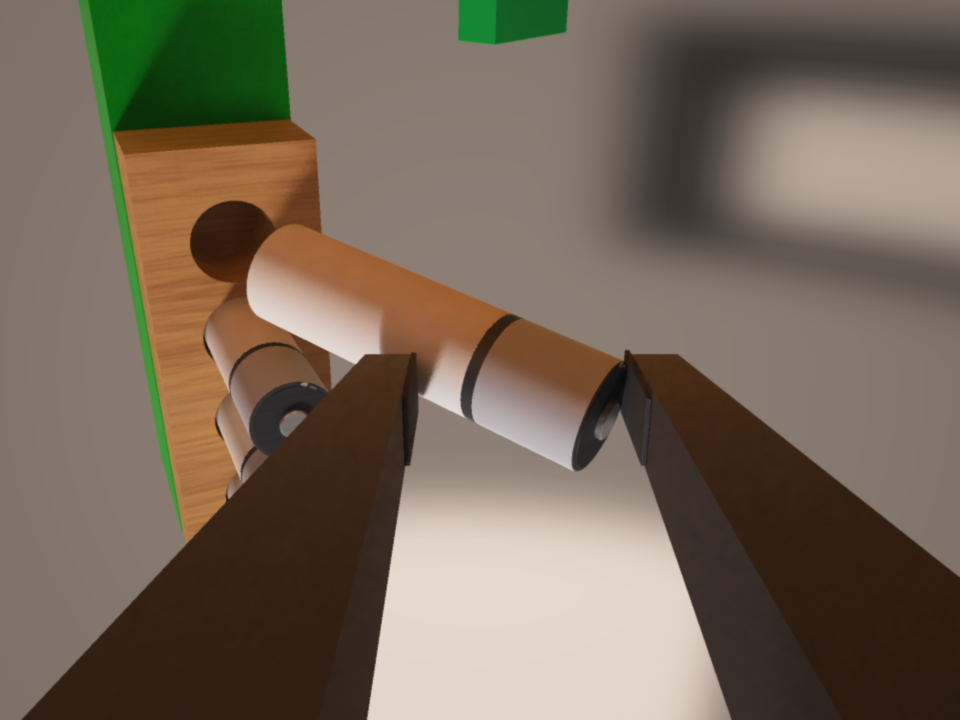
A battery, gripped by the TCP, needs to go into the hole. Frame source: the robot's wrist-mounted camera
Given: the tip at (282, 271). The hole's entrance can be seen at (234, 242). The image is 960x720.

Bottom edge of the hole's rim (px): (240, 282)
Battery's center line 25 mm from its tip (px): (392, 321)
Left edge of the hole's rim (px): (190, 249)
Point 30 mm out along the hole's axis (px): (265, 288)
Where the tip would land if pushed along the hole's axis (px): (226, 197)
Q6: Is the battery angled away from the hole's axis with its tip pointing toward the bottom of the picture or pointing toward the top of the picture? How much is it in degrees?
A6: Up, 8.5 degrees
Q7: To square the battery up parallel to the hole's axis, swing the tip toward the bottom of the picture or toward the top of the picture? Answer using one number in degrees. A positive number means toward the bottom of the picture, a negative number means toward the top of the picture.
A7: 8.5
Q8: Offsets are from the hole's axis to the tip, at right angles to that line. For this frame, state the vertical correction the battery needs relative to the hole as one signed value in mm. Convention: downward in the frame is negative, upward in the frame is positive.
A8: -10.8 mm
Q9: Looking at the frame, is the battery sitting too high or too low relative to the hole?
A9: Too high
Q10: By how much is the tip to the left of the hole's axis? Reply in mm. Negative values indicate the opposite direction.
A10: 0.3
